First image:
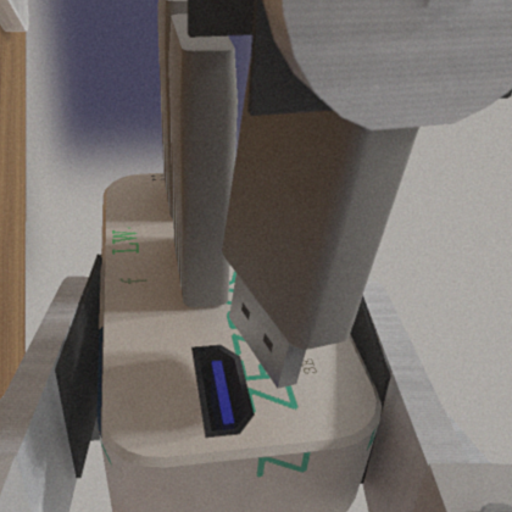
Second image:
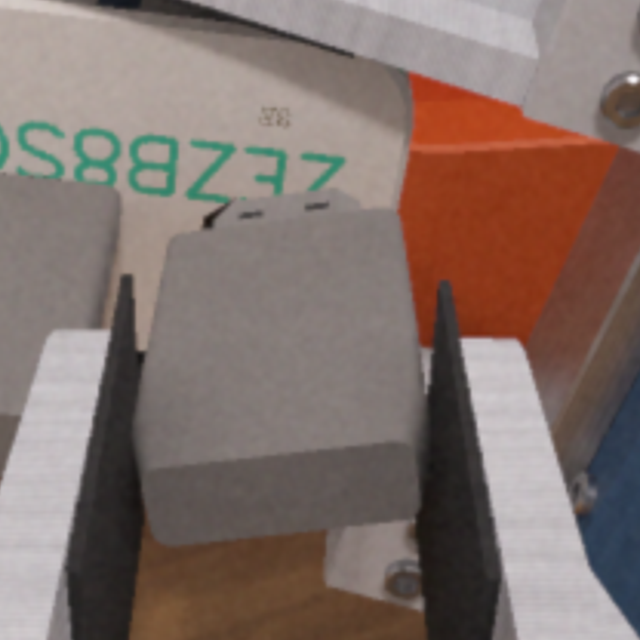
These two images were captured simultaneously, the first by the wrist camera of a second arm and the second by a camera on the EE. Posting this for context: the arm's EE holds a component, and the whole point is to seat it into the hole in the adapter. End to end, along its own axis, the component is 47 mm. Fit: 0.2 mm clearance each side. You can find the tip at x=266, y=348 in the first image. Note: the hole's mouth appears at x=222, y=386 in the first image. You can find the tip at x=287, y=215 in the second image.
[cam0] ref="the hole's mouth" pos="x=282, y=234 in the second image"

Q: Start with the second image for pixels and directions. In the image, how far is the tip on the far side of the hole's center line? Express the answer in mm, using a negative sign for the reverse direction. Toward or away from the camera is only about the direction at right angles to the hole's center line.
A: -5.6
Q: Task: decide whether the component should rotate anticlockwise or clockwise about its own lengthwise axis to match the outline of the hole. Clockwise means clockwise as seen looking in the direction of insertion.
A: clockwise
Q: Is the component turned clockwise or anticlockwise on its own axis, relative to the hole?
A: anticlockwise
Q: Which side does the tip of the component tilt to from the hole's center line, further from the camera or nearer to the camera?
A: further
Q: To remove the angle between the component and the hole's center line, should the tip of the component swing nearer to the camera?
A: yes
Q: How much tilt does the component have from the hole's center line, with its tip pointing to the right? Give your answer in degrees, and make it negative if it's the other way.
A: 0
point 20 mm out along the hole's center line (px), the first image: x=227, y=265
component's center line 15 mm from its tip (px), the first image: x=288, y=251
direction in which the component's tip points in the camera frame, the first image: [-0.12, 0.80, 0.59]
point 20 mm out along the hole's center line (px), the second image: x=281, y=344
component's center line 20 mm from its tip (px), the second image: x=285, y=309
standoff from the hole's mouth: 6.3 mm
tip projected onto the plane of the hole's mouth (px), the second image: x=287, y=184
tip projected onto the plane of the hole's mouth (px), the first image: x=263, y=381
